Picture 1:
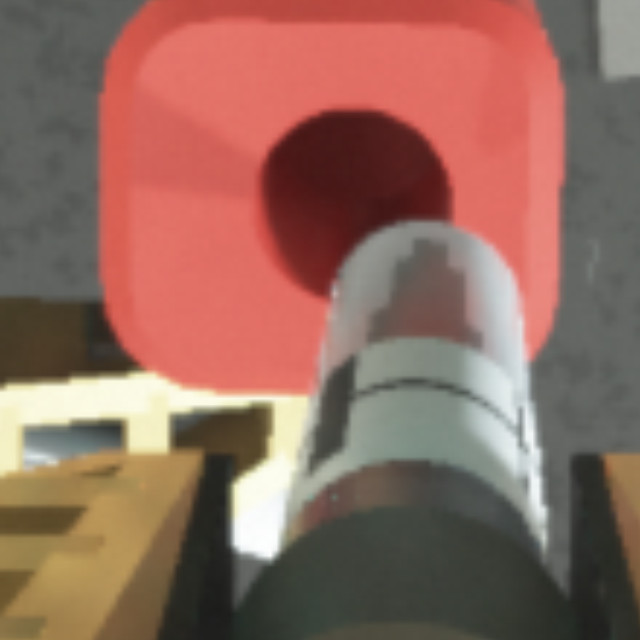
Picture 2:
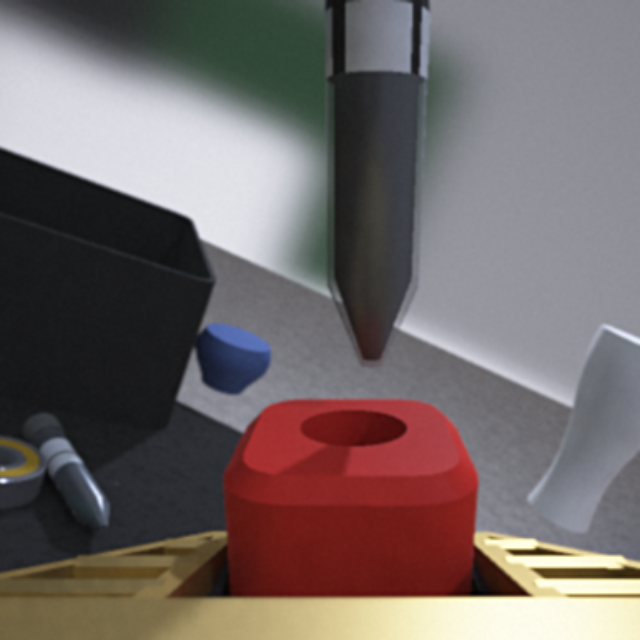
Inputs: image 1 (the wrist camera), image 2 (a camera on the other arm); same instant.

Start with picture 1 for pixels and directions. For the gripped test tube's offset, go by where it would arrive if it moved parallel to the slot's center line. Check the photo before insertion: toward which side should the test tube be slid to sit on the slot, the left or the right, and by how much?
The left, 4.9 mm

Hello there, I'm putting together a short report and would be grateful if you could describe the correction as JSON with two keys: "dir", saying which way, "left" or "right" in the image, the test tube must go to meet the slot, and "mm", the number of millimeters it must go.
{"dir": "left", "mm": 4.9}

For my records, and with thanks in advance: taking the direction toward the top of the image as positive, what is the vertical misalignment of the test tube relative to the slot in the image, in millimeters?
-2.4 mm

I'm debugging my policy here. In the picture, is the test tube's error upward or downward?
Downward

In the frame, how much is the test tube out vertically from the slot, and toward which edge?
2.4 mm, toward the bottom edge
